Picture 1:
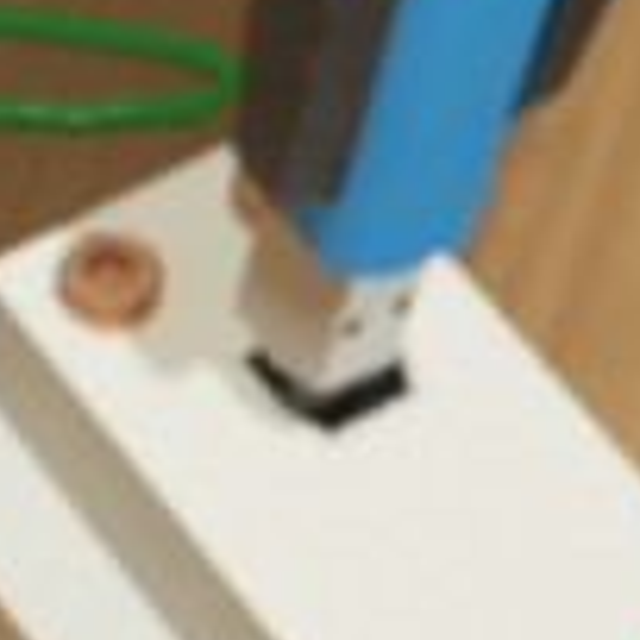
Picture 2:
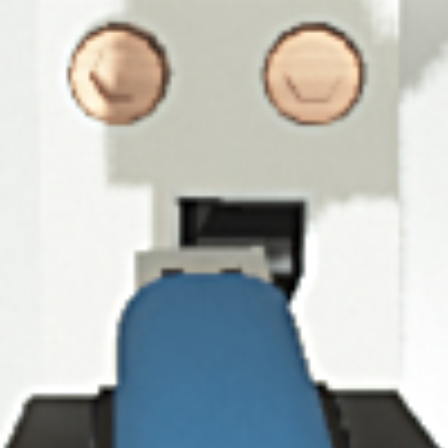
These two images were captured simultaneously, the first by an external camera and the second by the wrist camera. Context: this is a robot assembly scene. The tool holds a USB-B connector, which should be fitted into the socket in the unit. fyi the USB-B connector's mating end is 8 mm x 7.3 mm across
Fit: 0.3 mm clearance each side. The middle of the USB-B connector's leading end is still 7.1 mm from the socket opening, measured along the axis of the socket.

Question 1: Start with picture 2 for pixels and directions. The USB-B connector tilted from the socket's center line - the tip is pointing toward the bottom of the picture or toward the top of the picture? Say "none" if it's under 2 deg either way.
Up
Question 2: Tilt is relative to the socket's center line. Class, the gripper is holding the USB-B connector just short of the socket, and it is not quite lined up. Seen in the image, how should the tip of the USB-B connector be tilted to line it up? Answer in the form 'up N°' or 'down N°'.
down 4°
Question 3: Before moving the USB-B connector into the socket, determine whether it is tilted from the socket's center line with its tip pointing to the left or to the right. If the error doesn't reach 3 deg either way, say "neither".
Left
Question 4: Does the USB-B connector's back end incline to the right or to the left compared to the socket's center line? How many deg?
Right, 8 deg
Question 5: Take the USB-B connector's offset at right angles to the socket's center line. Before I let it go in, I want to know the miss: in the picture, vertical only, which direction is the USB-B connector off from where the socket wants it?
Down
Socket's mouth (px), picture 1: (334, 371)
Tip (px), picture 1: (322, 332)
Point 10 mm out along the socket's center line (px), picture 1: (341, 267)
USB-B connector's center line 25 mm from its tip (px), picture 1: (409, 46)
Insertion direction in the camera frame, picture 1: [-0.01, 0.59, 0.81]
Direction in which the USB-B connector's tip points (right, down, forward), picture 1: [-0.16, 0.60, 0.79]
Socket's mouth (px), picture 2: (243, 257)
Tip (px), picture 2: (199, 303)
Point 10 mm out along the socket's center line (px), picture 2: (230, 291)
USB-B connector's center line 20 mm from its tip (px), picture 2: (213, 414)
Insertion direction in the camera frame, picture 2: [0.09, -0.08, 0.99]
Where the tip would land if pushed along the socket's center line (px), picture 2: (209, 279)
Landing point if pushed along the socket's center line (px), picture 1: (317, 404)
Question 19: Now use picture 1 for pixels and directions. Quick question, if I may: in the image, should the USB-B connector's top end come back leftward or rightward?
It should come back 8° leftward.
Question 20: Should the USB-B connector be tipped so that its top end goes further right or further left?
left
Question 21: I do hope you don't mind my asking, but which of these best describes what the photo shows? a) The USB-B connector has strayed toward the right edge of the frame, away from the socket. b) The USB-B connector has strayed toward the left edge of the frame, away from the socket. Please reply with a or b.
b
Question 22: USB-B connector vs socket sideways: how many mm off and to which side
1 mm, left
